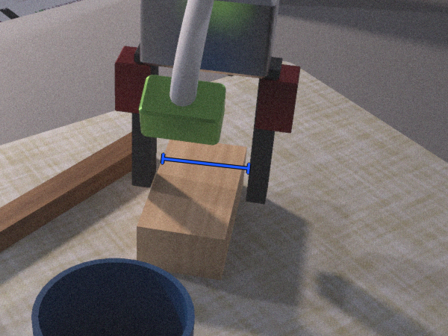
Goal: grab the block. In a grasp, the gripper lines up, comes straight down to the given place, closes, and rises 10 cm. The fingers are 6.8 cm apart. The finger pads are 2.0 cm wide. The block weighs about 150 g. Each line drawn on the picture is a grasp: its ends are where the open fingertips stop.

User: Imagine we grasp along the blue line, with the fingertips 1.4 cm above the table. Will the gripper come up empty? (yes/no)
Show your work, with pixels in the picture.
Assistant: Open fingertips: (162, 158) and (248, 168)
Way in: clear.
The fingers overlap it by 2.3 cm from their tips.
Width at the pads: 5.8 cm
Once gripped, the pads press on it head-on.
Weight: about 150 g
Center of mass: (194, 204), 5.5 cm horizontally from the middle of where it's gripped
The pads can hold that.
Answer: no
